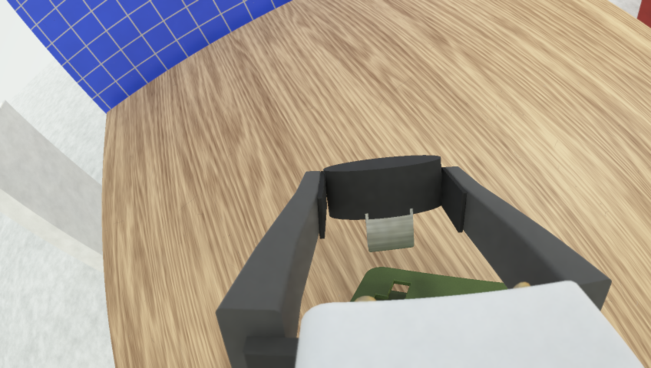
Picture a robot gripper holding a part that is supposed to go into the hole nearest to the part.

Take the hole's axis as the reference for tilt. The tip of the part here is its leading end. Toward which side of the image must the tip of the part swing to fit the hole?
Left

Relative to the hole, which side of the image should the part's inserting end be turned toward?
Left

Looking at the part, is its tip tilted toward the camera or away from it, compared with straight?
toward

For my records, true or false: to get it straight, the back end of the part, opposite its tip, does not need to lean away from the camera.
True

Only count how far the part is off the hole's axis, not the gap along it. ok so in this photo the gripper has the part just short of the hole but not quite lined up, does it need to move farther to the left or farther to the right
farther to the right

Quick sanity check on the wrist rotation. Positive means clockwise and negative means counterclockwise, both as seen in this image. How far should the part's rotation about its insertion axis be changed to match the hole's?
21°

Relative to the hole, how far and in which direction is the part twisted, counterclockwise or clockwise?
It's twisted 21° counterclockwise.

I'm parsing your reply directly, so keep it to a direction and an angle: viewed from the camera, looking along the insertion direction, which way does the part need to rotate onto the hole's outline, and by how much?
clockwise 21°
